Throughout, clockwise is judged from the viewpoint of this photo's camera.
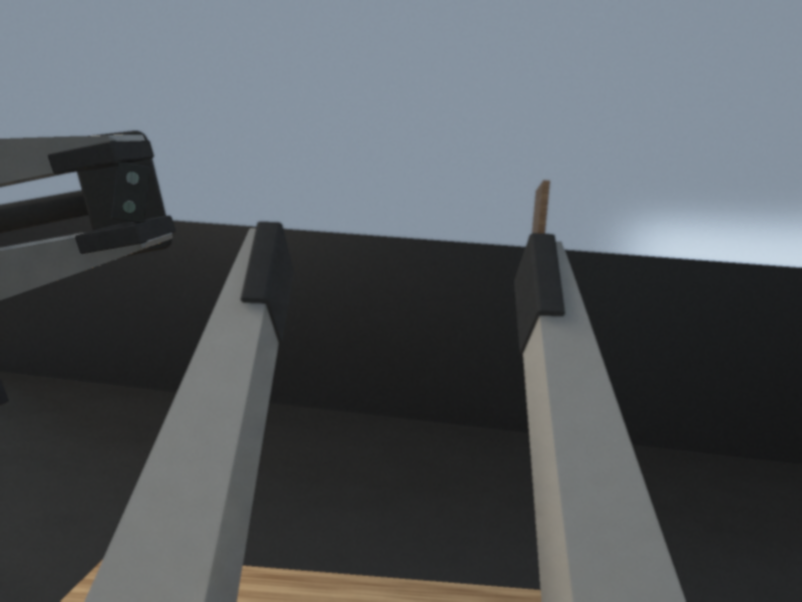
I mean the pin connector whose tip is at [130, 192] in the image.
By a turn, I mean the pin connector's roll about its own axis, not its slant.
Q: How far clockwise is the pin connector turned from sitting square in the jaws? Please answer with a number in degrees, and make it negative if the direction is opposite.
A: 22
